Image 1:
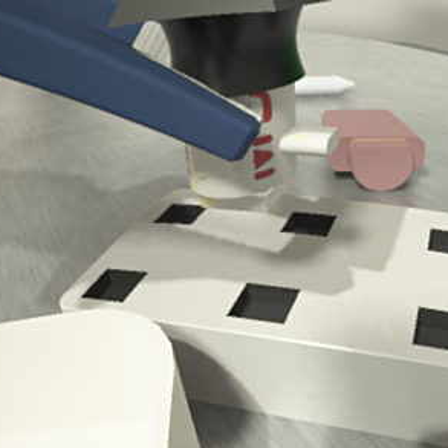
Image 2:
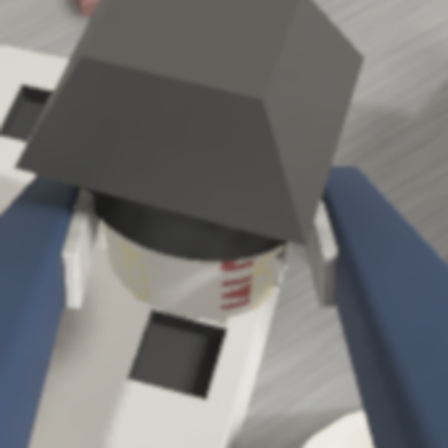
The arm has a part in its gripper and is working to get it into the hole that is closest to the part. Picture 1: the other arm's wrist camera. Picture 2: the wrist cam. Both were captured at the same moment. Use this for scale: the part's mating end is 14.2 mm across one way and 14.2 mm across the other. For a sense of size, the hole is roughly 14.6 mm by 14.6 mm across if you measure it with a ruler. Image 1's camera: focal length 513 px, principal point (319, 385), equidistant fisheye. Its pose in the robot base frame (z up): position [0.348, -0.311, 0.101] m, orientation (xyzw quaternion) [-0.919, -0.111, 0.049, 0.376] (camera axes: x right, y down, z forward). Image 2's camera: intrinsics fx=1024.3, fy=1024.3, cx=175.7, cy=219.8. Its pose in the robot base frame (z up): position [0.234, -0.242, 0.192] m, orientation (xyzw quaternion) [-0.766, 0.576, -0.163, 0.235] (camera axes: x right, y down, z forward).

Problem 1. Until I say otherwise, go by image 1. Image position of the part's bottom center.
(246, 196)
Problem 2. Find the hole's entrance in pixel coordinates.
(264, 302)
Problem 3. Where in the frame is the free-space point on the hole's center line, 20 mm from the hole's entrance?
(258, 230)
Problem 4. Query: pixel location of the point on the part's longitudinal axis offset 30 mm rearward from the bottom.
(235, 54)
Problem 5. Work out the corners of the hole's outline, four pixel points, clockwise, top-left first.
(246, 282), (301, 289), (284, 324), (225, 316)
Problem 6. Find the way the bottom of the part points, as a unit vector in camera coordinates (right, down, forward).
[0.01, 0.70, 0.72]
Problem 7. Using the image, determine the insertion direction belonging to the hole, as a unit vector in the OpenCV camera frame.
[0.01, 0.70, 0.71]
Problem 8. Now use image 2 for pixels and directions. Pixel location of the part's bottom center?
(195, 275)
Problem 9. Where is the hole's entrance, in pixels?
(178, 353)
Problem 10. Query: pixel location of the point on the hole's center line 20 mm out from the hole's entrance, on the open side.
(175, 299)
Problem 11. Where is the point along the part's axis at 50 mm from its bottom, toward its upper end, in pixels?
(194, 50)
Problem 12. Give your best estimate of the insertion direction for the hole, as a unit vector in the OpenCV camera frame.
[0.02, 0.55, 0.84]
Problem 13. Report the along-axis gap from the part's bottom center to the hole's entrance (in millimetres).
29.9 mm
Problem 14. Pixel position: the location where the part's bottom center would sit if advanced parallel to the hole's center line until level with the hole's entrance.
(196, 360)
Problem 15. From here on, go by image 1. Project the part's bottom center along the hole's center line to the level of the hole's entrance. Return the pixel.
(258, 310)
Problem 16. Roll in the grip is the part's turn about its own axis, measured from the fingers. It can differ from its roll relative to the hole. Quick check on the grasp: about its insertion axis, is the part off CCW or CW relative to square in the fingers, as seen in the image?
CW
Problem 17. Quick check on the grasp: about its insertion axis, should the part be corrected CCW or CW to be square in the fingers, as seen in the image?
CCW
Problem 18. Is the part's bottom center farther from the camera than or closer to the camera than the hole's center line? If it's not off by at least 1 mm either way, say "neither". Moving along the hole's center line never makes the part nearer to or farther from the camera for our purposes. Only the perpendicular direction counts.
Closer
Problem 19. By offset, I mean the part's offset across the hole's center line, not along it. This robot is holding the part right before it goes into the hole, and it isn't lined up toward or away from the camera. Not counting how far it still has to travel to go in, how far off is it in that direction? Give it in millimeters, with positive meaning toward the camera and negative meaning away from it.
+3.0 mm
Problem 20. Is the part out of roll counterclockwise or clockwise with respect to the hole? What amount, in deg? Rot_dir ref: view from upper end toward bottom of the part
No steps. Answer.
Clockwise, 1.8 deg
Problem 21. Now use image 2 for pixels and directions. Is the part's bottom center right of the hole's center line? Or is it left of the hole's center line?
Right
